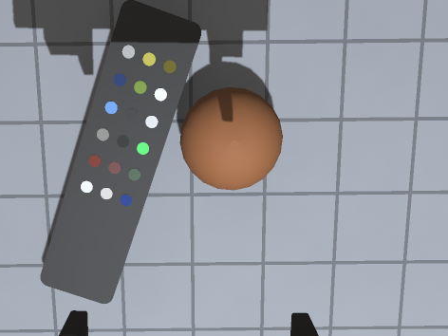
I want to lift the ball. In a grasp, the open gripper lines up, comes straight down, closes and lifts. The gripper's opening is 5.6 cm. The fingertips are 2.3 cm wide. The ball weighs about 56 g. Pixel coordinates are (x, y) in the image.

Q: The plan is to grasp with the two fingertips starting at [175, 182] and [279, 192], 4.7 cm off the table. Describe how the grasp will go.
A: It slips out of the fingers as they lift.
